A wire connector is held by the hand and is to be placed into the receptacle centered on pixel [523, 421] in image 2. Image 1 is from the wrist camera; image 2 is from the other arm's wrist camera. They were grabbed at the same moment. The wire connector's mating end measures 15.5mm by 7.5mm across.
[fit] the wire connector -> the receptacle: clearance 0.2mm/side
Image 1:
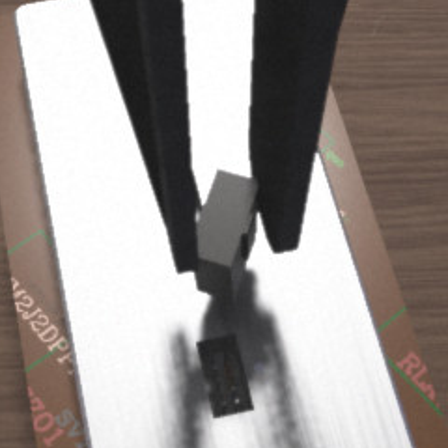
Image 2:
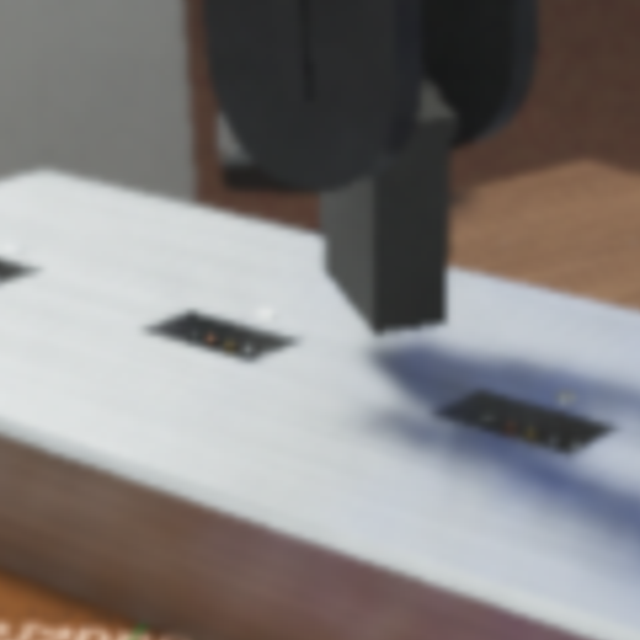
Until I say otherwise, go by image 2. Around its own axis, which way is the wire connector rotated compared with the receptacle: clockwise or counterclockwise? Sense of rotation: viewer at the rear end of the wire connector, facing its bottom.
clockwise

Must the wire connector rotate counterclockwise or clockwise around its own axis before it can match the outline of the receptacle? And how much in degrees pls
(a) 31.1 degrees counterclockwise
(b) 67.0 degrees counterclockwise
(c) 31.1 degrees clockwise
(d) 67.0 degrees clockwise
a

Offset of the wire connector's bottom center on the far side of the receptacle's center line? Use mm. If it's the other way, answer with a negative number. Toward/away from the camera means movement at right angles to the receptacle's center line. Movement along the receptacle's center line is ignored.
17.0

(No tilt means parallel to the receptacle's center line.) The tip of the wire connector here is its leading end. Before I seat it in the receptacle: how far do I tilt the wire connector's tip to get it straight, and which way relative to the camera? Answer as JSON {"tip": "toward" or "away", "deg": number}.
{"tip": "toward", "deg": 5.5}

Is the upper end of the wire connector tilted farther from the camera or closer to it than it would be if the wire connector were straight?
closer

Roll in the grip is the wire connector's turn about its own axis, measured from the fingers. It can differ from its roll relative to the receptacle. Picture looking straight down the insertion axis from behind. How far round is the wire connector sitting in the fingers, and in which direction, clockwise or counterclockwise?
30.9° clockwise

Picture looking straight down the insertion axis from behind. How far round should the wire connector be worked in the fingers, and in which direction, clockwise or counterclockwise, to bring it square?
30.9° counterclockwise
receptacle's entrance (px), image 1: [224, 375]
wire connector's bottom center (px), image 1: [227, 261]
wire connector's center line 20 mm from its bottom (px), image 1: [223, 219]
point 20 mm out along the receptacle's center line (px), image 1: [224, 336]
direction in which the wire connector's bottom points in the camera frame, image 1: [0.04, 0.31, 0.95]
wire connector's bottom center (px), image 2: [383, 299]
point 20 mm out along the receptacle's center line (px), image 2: [523, 209]
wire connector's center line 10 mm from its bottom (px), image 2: [383, 203]
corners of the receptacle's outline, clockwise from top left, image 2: [427, 415], [480, 388], [621, 427], [571, 456]
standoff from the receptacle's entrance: 5.9 mm
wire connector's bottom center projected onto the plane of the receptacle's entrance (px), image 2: [385, 356]
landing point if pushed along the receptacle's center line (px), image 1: [227, 274]

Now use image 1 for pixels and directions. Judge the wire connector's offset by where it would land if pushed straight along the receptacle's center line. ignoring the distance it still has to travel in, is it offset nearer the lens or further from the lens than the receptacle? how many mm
further from the lens, 21.4 mm

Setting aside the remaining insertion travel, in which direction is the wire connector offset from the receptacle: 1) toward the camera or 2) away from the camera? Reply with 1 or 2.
2
